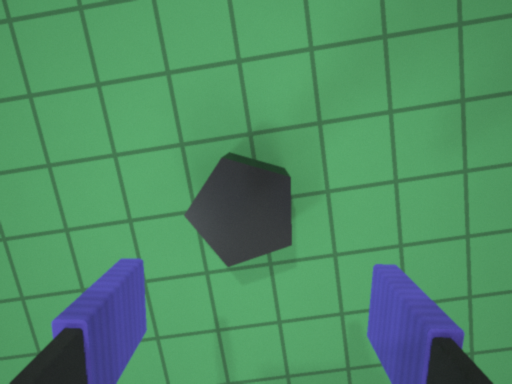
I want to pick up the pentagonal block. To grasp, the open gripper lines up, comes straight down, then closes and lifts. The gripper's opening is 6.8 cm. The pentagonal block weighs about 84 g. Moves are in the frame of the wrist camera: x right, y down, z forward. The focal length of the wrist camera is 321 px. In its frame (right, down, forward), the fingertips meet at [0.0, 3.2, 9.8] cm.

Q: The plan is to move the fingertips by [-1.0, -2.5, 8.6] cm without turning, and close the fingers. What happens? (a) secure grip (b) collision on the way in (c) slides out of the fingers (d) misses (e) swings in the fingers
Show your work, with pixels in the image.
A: Open fingertips: [180, 203] and [299, 206]
Their height above the table: 2.3 cm
Way in: clear.
The fingers overlap it by 1.8 cm from their tips.
Width at the pads: 5.5 cm
Once gripped, the pads press on it head-on.
Weight: about 84 g
Center of mass: [245, 204], 0.2 cm horizontally from the middle of where it's gripped
The pads can hold that.
Answer: a

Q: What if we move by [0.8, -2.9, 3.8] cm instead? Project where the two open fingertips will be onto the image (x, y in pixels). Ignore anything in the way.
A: [195, 198] and [356, 201]

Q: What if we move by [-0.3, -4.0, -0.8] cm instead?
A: [124, 160] and [368, 165]

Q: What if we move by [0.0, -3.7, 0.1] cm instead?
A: [146, 175] and [368, 180]

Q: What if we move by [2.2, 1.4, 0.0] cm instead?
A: [218, 341] and [443, 346]

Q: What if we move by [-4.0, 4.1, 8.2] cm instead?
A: [124, 321] and [245, 324]

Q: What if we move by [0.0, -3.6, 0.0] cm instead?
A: [145, 179] and [369, 183]

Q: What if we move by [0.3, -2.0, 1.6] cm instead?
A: [169, 223] and [362, 227]

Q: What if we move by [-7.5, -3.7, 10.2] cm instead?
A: [80, 183] and [189, 185]
